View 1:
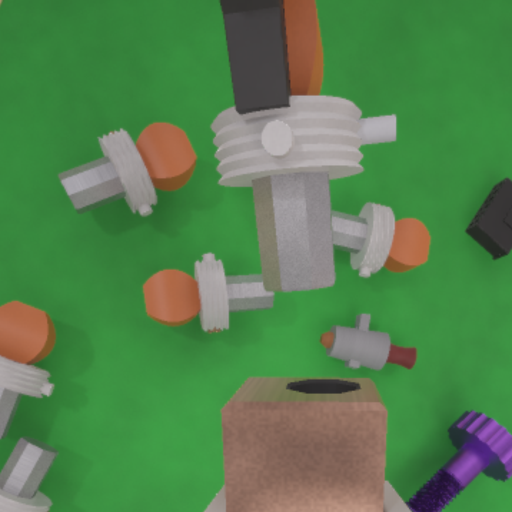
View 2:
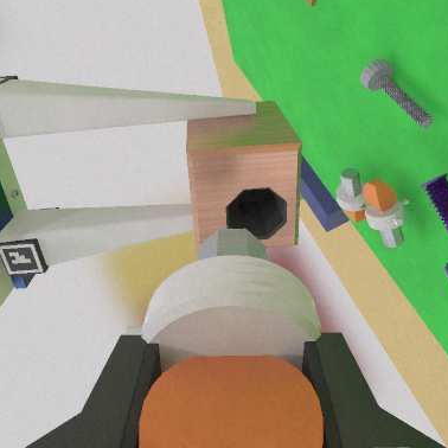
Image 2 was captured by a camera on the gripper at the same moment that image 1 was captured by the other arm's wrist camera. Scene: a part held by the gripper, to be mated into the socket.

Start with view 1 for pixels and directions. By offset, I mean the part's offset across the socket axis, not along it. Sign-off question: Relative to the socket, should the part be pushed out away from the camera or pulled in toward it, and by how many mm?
Out away from the camera, 10.9 mm
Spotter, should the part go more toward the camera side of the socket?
No
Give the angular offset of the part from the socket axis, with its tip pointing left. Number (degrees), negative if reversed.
-5
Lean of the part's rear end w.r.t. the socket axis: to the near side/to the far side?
Near side
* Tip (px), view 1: (300, 287)
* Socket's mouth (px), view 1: (323, 386)
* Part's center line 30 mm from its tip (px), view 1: (289, 157)
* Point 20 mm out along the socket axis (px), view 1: (323, 316)
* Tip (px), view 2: (232, 255)
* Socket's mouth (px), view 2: (256, 215)
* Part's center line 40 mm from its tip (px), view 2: (232, 380)
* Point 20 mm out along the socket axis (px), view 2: (266, 250)
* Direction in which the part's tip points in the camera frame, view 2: [-0.03, -0.36, 0.93]
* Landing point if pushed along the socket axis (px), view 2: (224, 203)
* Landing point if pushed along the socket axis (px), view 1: (301, 393)
